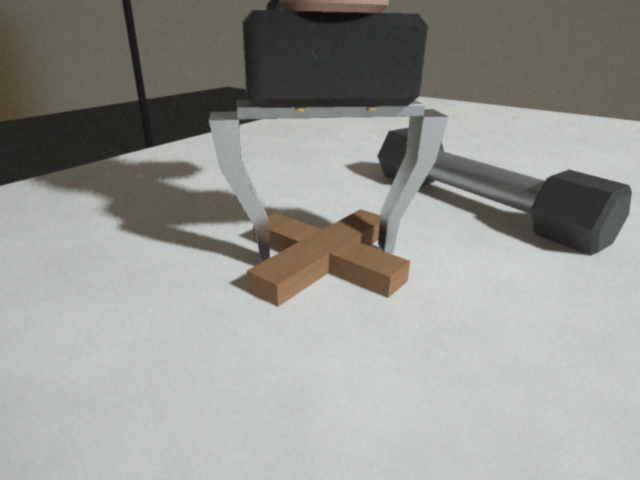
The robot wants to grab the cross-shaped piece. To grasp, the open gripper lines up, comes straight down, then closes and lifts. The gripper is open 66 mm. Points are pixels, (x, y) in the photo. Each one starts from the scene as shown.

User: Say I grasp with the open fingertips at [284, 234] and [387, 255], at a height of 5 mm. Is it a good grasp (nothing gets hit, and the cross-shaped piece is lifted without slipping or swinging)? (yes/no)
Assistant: no

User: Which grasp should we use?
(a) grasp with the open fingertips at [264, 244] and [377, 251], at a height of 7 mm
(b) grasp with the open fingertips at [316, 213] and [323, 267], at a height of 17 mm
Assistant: (a)

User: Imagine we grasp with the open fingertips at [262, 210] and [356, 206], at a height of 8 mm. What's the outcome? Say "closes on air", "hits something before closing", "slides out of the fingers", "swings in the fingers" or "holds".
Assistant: closes on air
